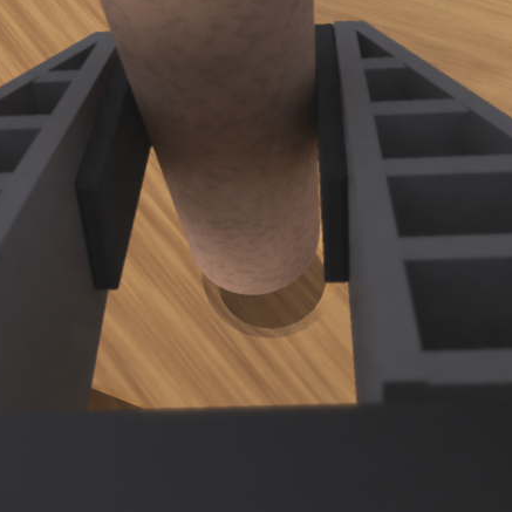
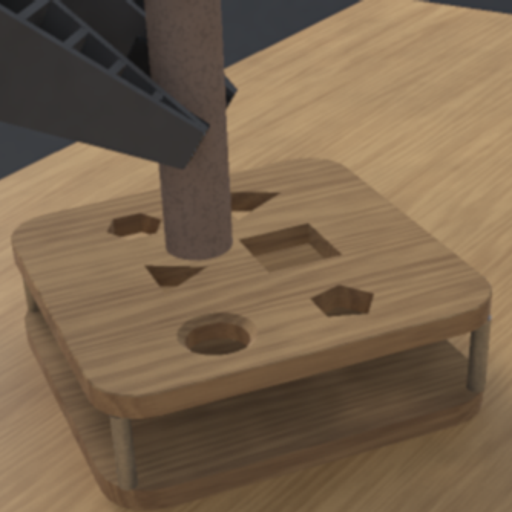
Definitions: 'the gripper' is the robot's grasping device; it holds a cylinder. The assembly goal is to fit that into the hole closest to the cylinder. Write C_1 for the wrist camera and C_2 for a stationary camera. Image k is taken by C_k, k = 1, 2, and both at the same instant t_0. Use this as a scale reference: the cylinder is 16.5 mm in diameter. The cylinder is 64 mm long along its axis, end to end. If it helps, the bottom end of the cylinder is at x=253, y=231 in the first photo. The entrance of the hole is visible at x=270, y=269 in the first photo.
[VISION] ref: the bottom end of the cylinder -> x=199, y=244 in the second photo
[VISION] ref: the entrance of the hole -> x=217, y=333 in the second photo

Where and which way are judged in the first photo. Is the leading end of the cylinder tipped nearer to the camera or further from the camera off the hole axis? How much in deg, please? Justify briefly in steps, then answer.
Leading end at x=253, y=231
30 mm back along its center line: x=232, y=118
If it were straight, that would be at x=232, y=118
The difference has a component of 0.0 px further from the camera
At about 8.98 px/mm, that's 0.0 / 8.98 = 0.0 mm
Its top leans asin(0.0 / 30) = 0° that way
Final answer: 0°
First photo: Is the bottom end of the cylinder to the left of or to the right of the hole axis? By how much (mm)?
Left, 1.3 mm
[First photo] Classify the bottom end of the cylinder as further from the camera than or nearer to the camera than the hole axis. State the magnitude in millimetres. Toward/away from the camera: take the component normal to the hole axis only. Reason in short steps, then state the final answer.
The first photo: leading end at x=253, y=231, hole at x=270, y=269
The second photo: leading end at x=199, y=244, hole at x=217, y=333
Let g be the gap along the axis, d the offset away from the first photo's camera, and s the offset to the right in the first photo
s ≈ -1.3 mm
In the first photo it looks 5.0 mm out along the axis: 0.33 g + 0.94 d + 0.01 s = 5.0
In the second photo it looks 22.1 mm out along the axis: 0.85 g - 0.09 d - 0.52 s = 22.1
Solving: g = 24.8 mm, d = -3.4 mm
Final answer: Nearer, 3.4 mm
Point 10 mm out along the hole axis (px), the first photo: x=266, y=245
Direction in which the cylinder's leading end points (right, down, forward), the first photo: [0.05, 0.48, 0.87]
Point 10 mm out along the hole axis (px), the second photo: x=215, y=299
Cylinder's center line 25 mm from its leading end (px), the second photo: x=192, y=149
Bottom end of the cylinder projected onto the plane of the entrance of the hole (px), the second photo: x=205, y=330
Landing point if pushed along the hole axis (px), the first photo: x=265, y=292
